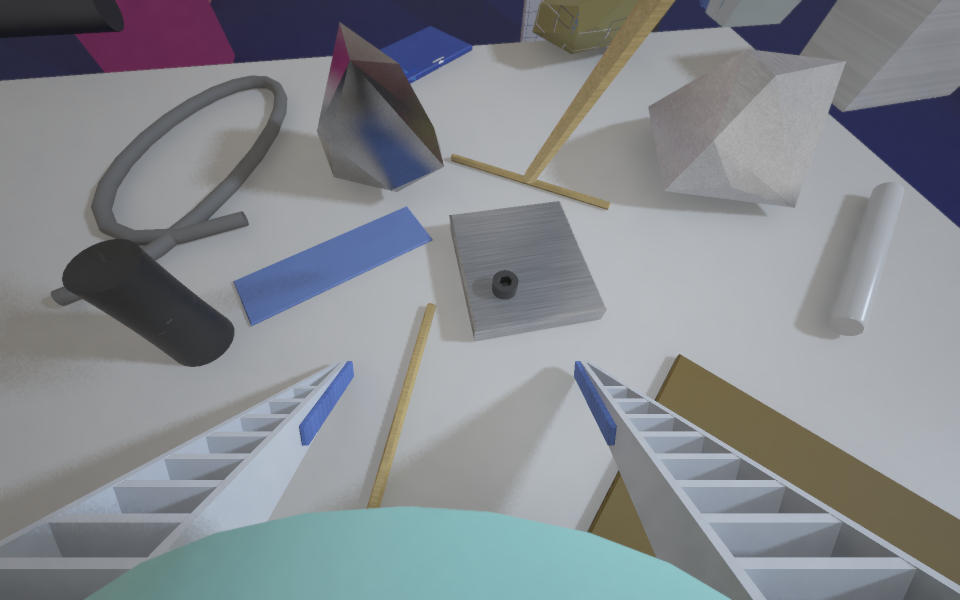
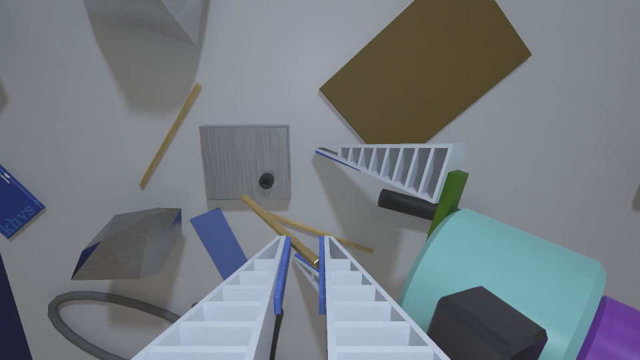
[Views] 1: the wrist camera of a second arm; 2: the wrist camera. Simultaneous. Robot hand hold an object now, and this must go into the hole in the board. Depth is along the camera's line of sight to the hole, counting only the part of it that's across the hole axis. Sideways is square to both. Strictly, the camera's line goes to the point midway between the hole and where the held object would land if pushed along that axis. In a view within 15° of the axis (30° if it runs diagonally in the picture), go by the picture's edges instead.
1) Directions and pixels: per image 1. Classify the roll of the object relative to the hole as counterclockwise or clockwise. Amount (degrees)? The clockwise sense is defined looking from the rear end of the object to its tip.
Hard to tell from this view: probably between 25° clockwise and 3° counterclockwise. I'd look again from closer, or from another side.
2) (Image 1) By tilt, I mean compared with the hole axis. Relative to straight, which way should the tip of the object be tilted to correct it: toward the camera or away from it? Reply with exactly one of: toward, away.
toward
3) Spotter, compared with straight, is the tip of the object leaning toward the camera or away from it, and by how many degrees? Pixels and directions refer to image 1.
Away from the camera, 27°
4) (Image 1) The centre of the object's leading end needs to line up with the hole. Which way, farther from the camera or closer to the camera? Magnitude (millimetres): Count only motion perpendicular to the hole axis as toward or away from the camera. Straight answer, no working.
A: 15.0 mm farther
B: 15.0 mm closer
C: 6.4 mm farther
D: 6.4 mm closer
D
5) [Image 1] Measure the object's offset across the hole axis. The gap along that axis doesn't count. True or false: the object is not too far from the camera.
False
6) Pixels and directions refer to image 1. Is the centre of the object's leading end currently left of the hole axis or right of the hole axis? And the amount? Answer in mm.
Right, 2.1 mm
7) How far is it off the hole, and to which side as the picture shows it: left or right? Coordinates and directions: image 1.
2.1 mm to the right
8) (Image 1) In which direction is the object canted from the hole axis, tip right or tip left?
Left
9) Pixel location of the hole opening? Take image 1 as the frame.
(505, 280)
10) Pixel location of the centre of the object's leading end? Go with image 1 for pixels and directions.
(529, 177)
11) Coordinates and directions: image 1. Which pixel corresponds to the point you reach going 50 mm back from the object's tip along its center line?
(628, 39)
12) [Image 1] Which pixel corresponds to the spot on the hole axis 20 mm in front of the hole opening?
(511, 242)
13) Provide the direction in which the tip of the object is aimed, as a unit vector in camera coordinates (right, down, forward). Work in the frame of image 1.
[-0.14, 0.05, 0.99]
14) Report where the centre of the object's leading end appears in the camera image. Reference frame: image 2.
(243, 197)
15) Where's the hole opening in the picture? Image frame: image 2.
(265, 182)
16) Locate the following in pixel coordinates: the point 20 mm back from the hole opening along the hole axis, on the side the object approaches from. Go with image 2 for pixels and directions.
(260, 192)
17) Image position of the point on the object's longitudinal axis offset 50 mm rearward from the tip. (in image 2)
(283, 232)
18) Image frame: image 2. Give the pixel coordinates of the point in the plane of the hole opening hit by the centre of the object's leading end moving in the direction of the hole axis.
(257, 175)
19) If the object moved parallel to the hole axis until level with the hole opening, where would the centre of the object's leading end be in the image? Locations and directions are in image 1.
(514, 266)
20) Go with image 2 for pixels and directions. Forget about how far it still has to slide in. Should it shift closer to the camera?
No
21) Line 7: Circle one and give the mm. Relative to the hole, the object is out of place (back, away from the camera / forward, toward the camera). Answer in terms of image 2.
Forward, toward the camera, 1.1 mm
